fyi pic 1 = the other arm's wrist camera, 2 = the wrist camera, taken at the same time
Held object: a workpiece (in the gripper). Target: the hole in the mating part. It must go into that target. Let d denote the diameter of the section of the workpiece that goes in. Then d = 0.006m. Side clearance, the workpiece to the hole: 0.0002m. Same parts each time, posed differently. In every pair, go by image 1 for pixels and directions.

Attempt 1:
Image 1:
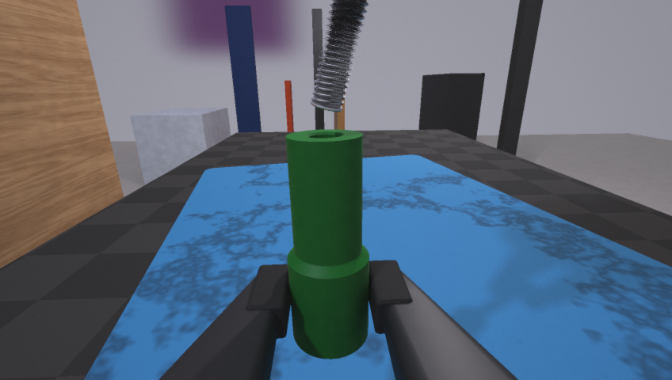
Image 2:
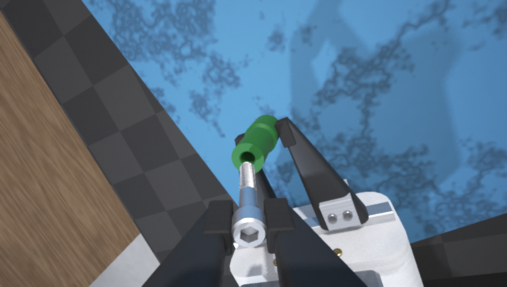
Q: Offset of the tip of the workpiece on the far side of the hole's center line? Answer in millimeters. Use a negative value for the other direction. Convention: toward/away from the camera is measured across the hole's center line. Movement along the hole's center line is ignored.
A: -2.1

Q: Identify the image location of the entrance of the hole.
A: (324, 134)

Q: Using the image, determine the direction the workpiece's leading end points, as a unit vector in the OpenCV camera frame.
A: [-0.24, 0.88, 0.40]

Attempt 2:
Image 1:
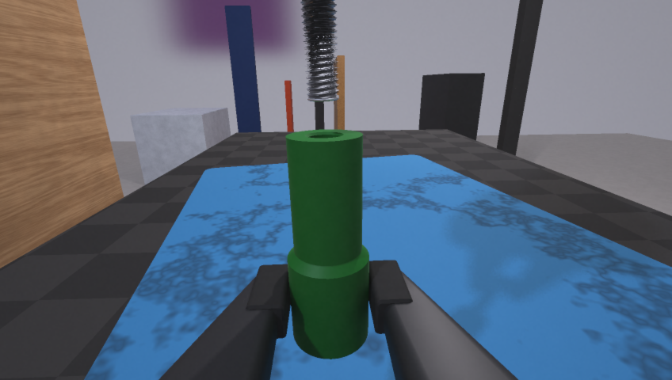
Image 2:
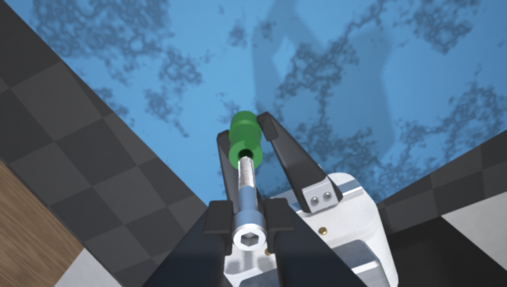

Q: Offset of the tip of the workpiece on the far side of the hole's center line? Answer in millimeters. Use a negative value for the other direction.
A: 0.0

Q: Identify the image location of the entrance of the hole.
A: (324, 134)

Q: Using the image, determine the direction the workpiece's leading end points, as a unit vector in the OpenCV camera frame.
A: [0.04, 0.92, 0.38]

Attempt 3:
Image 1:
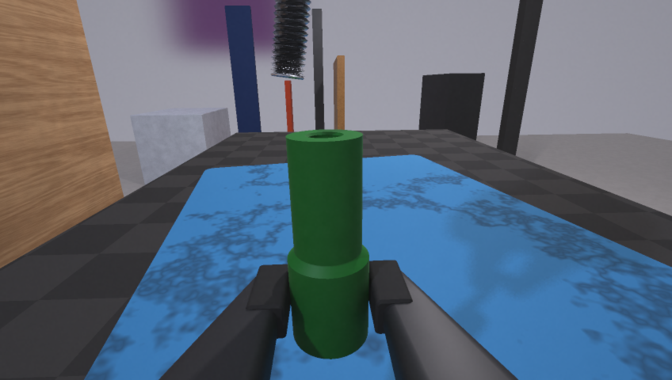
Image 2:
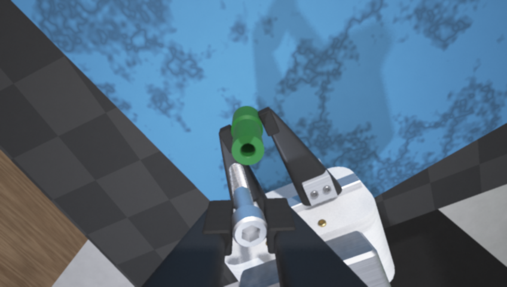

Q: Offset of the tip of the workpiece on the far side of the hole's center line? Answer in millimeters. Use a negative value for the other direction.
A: -0.9

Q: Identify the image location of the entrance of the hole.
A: (324, 134)

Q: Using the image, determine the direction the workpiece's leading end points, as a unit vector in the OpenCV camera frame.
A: [-0.12, 0.95, 0.30]

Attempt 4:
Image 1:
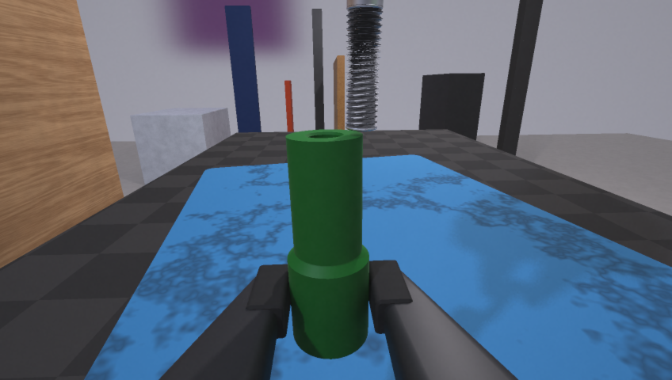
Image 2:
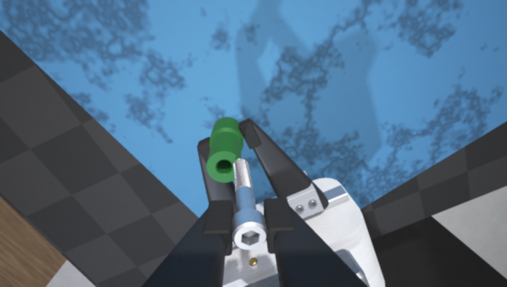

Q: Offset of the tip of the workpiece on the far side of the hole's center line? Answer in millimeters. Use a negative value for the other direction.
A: -0.9

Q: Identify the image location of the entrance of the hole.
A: (324, 134)

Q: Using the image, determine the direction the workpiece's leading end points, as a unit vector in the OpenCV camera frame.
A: [0.00, 0.93, 0.37]

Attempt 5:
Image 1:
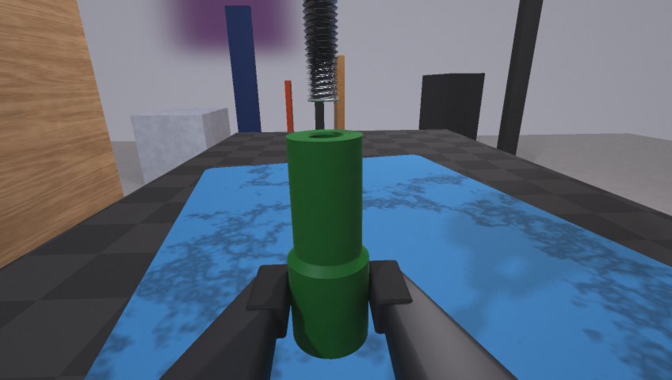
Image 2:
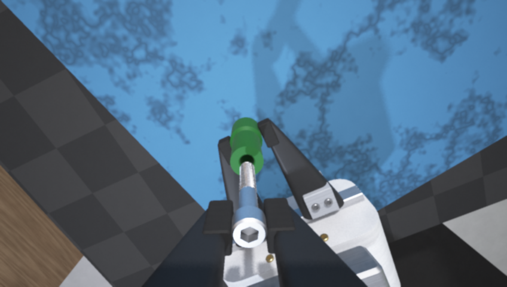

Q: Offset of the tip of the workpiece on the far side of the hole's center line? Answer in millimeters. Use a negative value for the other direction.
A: 0.0

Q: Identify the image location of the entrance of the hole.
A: (324, 134)

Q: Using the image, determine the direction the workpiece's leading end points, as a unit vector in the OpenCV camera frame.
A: [0.02, 0.95, 0.32]

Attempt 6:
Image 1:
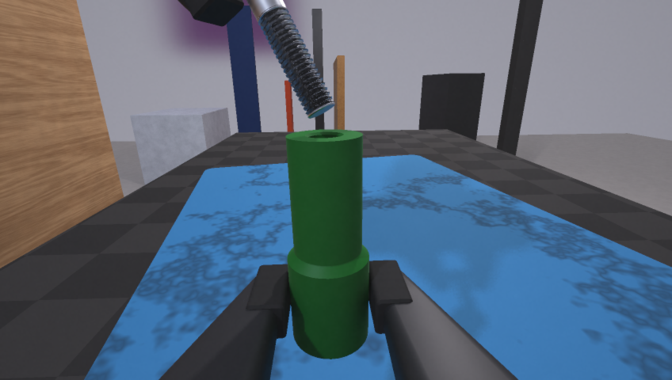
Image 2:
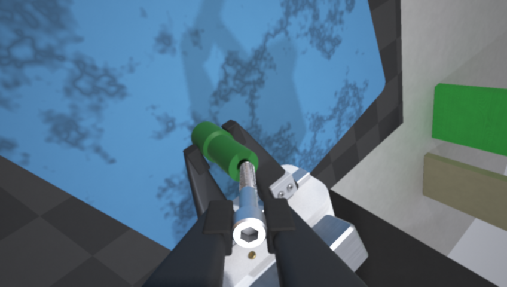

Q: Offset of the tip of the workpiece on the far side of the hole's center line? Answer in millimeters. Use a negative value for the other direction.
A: 1.4

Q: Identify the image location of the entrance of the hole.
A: (324, 134)

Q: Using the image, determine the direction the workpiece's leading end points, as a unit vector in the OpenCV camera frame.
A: [0.46, 0.88, 0.08]
